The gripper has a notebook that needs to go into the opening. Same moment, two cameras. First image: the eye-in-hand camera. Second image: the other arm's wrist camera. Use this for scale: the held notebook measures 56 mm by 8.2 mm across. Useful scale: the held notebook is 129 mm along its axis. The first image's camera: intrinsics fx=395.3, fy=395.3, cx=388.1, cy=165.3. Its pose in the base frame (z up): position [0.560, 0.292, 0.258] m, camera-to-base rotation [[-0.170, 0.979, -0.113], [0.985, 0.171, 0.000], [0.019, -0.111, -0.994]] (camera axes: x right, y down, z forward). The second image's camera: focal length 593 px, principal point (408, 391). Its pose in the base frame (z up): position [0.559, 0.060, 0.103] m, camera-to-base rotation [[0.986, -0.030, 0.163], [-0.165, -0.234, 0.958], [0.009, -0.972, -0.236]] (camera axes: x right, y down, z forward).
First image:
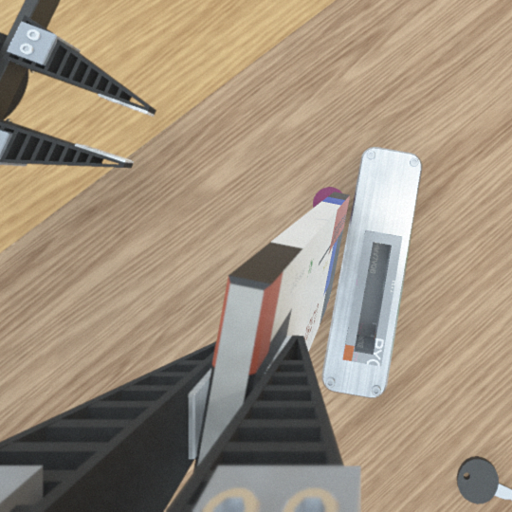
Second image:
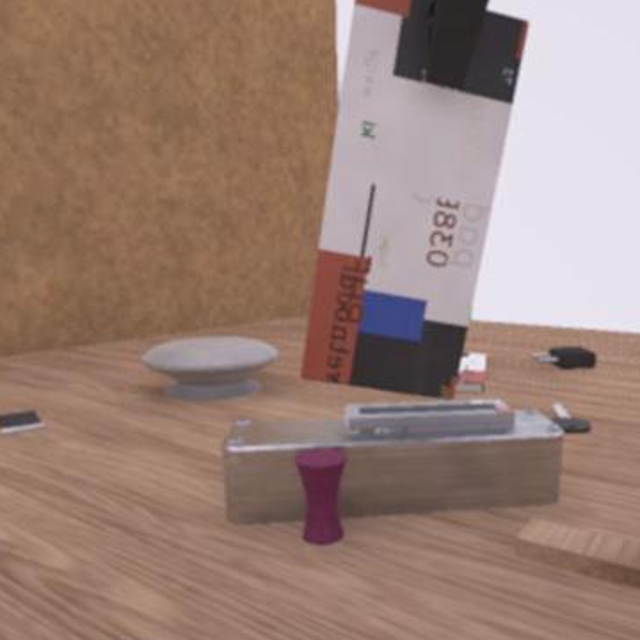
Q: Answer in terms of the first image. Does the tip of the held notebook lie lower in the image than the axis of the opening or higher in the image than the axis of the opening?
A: Higher

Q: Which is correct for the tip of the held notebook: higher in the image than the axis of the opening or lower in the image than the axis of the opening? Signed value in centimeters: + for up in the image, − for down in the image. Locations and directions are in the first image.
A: 2.84

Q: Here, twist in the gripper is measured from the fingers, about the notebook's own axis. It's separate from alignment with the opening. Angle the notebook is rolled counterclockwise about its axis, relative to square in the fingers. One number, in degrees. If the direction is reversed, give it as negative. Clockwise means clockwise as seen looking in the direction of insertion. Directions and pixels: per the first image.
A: -11

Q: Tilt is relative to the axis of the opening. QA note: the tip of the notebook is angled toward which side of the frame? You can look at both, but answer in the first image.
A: Right

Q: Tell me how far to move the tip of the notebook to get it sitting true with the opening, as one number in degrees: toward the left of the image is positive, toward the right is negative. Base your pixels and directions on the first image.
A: 2°

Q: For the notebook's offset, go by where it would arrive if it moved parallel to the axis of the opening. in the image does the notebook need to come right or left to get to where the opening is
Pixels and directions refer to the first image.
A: right

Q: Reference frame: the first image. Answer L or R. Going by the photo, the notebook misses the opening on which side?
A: L

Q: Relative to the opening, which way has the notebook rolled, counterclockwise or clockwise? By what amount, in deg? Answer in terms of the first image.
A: 1° clockwise

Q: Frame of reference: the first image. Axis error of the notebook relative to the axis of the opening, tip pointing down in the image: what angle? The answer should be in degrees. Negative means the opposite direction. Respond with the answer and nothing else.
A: -10

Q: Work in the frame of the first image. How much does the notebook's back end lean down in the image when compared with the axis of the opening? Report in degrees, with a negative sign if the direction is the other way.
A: 10

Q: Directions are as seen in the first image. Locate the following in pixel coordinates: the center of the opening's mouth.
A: (373, 297)

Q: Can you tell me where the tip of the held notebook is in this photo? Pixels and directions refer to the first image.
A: (332, 246)

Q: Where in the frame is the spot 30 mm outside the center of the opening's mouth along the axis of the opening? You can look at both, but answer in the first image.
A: (371, 311)

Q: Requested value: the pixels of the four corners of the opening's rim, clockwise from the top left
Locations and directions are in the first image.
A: (372, 241), (391, 245), (373, 354), (353, 351)

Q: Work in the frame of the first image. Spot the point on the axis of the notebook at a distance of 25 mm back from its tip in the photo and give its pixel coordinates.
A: (323, 261)

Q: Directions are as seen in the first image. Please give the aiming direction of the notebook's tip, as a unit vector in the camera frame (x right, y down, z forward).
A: [0.02, -0.06, 1.00]

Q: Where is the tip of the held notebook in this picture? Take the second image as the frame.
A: (377, 388)

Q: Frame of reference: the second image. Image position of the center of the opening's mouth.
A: (428, 408)

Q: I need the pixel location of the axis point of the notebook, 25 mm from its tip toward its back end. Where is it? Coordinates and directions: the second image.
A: (388, 320)

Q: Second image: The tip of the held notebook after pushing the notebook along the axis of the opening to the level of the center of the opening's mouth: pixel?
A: (377, 428)

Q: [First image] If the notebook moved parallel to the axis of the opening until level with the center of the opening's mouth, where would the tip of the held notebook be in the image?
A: (335, 244)

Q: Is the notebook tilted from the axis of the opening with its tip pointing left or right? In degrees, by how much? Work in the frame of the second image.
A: 10° left
